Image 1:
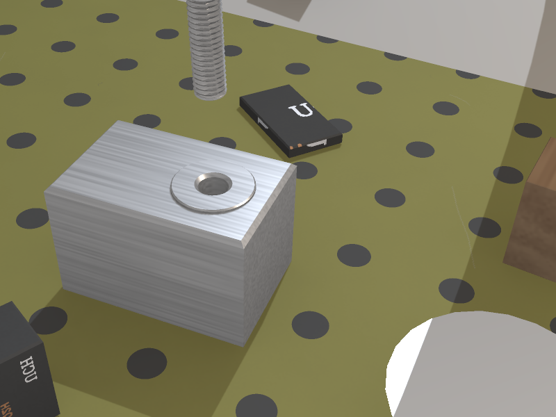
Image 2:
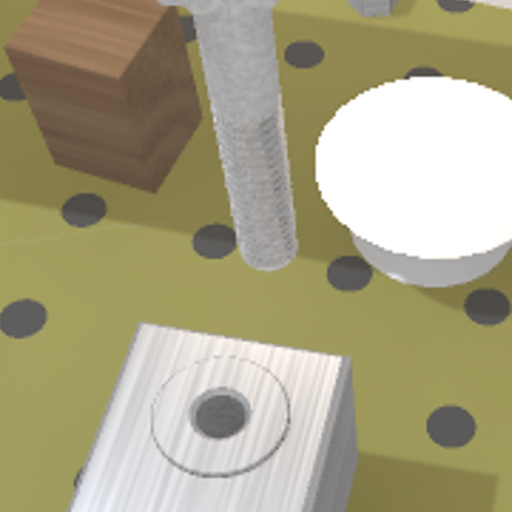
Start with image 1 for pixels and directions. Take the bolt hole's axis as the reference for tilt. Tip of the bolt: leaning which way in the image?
Right

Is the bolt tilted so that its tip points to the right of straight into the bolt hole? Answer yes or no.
yes

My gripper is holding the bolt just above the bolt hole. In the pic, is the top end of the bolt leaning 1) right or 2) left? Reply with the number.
2

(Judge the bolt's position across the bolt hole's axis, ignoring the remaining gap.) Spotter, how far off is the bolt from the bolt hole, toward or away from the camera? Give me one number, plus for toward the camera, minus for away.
+13 mm
